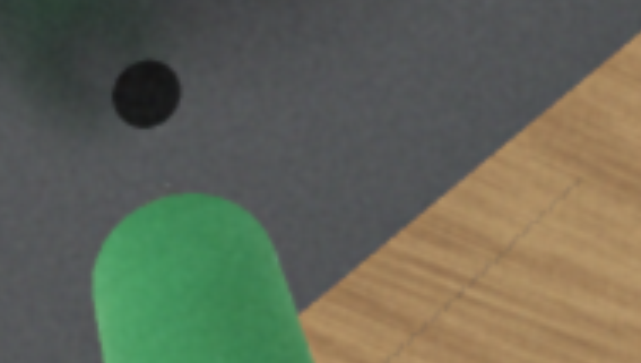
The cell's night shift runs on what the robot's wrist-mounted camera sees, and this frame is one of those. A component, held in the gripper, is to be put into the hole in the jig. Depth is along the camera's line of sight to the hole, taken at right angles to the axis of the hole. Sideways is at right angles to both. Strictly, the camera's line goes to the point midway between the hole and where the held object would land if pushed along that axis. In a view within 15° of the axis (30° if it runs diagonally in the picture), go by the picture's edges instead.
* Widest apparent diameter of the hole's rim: 71 px
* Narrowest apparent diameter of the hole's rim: 66 px
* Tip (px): [160, 184]
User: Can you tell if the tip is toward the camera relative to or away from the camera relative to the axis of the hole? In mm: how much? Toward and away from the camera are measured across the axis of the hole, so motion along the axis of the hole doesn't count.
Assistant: Away, 4 mm
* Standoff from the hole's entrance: 9 mm
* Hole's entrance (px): [146, 94]
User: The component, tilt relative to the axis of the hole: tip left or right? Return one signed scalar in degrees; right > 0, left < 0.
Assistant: +4
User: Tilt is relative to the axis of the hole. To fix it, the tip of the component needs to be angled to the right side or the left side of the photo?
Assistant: It needs to be angled to the left side.
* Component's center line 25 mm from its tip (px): [198, 332]
